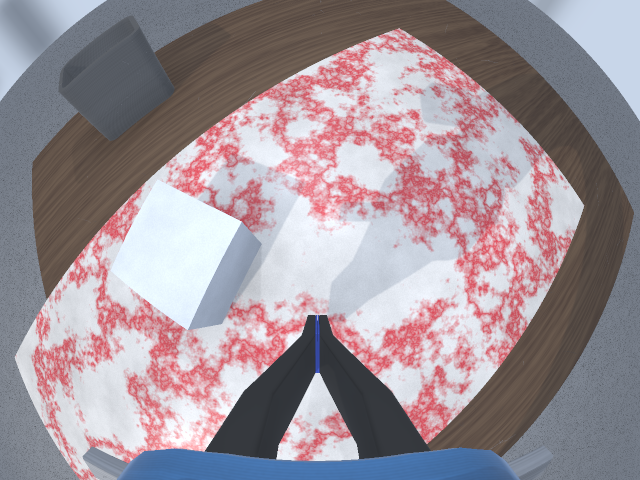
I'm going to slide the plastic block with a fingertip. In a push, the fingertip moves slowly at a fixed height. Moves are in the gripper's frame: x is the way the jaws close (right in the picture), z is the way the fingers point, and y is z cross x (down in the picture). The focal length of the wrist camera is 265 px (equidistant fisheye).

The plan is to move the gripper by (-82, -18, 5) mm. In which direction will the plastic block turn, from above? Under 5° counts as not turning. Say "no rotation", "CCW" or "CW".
CW

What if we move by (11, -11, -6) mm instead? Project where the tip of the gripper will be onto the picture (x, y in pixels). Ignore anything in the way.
(336, 319)

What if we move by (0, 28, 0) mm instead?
(317, 373)

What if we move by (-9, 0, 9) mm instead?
(302, 326)

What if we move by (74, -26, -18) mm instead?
(455, 292)
